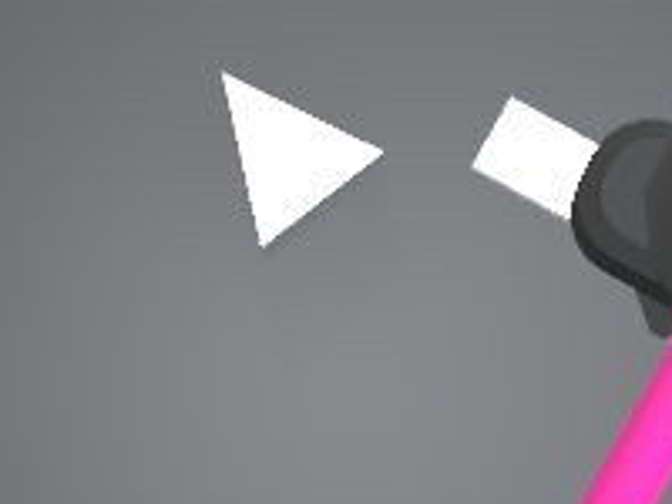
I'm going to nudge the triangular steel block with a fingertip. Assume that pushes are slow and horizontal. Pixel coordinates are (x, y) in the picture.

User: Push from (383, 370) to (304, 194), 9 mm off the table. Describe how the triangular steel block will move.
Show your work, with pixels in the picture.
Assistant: In the picture, it goes mostly up.
The center of mass is at (290, 165). Projected to the push's height, it's at (291, 169).
The push's line passes through the center of mass.
Pushing up, through the center of mass, slides it with almost no turn.
Answer: It slides along with almost no turn.
